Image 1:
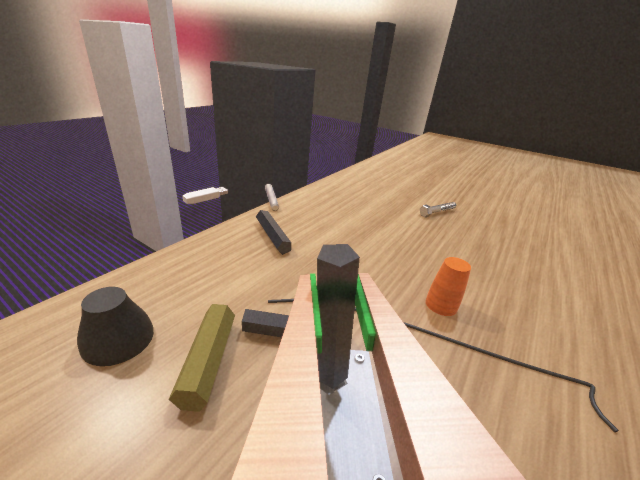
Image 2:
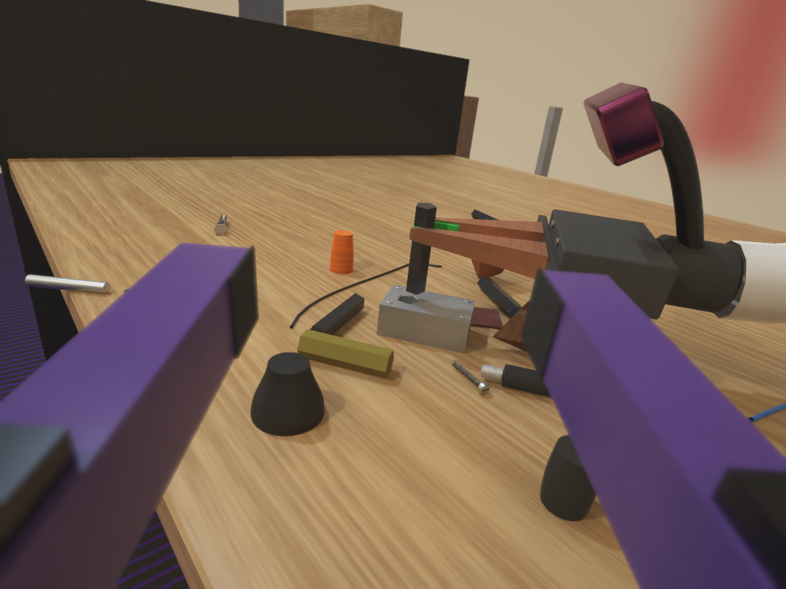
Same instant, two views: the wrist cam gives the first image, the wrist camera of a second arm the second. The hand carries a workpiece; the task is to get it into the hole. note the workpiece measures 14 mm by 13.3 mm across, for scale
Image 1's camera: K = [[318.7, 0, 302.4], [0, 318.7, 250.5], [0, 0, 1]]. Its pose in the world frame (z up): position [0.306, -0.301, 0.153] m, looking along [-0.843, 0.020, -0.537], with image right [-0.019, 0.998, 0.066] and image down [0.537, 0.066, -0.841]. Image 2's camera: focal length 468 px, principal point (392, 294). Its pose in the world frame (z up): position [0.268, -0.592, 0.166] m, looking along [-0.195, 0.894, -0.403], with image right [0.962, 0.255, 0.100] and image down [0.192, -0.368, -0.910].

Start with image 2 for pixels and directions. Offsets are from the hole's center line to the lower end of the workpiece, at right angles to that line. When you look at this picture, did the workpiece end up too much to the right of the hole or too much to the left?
right
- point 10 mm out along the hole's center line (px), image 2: (409, 286)
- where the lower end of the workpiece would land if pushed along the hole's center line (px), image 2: (413, 299)
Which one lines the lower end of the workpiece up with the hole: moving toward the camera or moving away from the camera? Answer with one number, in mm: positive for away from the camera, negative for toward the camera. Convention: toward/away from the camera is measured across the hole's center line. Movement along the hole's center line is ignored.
0.4
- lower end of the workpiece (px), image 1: (331, 373)
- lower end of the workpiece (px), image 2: (414, 290)
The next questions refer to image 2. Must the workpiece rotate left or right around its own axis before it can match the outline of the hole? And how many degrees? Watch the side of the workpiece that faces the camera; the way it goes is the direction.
3° left
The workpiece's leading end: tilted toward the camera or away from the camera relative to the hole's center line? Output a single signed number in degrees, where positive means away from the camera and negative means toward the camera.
5
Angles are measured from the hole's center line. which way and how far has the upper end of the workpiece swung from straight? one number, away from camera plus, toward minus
-5°
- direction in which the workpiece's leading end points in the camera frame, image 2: [-0.09, 0.87, 0.48]
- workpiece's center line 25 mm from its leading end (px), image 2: (419, 258)
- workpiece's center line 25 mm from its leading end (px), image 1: (333, 334)
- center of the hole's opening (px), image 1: (328, 377)
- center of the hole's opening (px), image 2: (408, 299)
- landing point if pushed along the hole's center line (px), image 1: (329, 384)
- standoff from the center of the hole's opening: 7.9 mm
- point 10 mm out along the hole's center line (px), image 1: (330, 363)
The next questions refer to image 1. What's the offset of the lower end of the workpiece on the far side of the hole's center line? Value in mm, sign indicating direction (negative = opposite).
-3.9
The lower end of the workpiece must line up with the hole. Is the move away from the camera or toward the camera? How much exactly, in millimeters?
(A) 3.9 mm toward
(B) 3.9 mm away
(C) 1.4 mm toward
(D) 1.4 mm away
B
